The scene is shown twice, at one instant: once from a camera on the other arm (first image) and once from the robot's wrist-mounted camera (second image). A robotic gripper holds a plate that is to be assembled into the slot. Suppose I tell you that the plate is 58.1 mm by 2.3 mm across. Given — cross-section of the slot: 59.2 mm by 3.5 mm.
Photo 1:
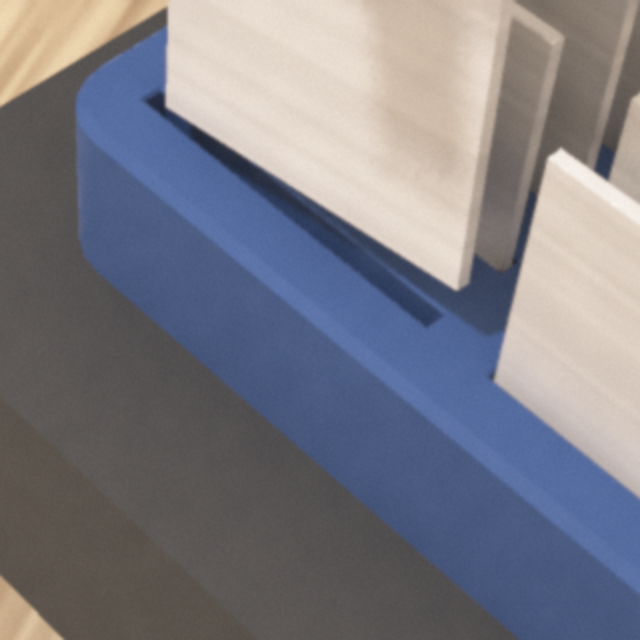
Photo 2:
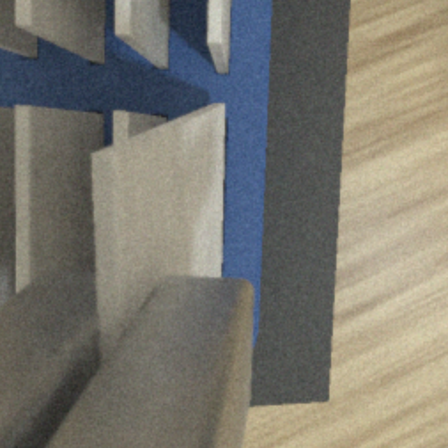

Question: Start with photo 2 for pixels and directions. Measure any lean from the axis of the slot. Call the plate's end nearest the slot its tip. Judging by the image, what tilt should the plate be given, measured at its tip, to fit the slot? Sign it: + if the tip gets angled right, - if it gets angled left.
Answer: -8°

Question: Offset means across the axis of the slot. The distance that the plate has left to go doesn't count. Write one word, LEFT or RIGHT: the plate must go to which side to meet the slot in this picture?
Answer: LEFT

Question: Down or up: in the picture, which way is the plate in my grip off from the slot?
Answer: up

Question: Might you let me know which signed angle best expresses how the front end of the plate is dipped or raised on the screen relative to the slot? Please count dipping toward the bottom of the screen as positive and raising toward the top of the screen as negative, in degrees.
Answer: -7°

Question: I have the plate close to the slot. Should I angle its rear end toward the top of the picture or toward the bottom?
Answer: Top

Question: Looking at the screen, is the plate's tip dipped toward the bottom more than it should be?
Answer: No
